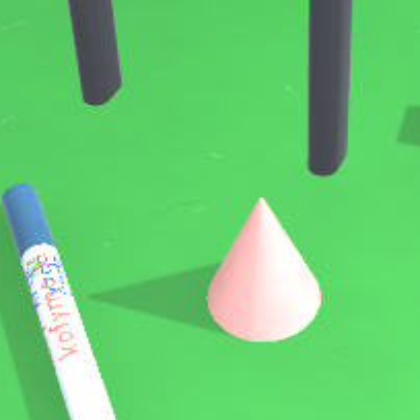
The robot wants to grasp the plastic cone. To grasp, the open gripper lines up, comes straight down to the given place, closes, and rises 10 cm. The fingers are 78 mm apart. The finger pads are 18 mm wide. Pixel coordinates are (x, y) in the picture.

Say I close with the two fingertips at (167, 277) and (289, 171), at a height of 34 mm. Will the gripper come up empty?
Yes
